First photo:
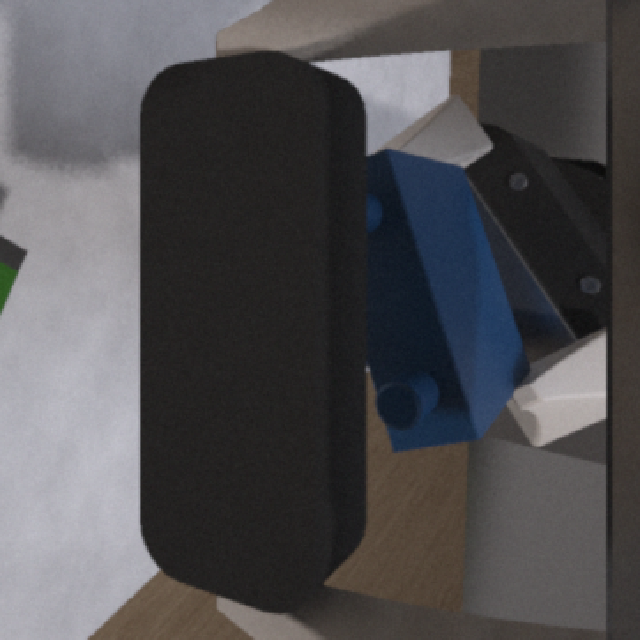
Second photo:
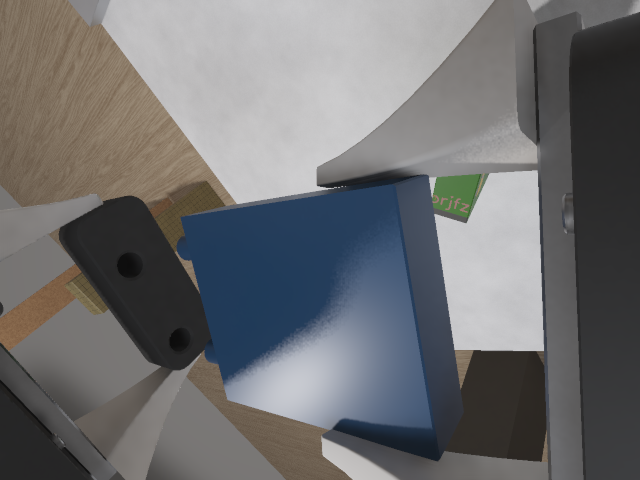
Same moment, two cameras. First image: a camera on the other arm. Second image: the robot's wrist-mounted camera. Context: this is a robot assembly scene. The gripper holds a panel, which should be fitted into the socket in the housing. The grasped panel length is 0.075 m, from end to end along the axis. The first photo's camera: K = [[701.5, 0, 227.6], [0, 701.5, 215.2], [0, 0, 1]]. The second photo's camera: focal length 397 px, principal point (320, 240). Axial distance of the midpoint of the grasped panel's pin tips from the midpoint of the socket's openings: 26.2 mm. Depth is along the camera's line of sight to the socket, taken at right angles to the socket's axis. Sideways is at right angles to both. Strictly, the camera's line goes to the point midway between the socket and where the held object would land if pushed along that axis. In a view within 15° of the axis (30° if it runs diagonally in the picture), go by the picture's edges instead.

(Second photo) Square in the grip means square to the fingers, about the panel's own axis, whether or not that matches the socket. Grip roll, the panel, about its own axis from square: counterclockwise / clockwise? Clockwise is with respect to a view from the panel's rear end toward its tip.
counterclockwise
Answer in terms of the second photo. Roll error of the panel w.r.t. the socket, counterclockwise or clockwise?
clockwise
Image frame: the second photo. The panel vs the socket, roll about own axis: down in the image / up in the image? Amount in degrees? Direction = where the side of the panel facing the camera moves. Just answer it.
up, 18 deg
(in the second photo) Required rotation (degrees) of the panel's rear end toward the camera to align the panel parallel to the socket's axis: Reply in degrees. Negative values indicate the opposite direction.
1
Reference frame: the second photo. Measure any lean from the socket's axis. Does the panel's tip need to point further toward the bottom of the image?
No
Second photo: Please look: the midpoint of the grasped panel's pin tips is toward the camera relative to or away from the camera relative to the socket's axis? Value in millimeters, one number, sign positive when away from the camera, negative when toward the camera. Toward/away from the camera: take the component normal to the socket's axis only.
-1
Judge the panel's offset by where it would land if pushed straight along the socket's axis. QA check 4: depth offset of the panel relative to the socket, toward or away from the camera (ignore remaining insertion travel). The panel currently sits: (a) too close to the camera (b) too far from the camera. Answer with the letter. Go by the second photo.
a
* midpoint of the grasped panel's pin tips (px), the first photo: (366, 308)
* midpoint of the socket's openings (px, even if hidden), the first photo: (305, 350)
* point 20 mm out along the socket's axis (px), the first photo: (361, 330)
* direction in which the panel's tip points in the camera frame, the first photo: [-0.51, 0.00, -0.86]
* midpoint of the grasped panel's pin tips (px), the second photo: (200, 299)
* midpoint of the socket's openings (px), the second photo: (157, 304)
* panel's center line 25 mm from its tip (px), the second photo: (256, 303)
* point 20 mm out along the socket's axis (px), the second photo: (190, 308)
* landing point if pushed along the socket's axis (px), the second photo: (157, 295)
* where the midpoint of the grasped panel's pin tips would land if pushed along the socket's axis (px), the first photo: (295, 329)
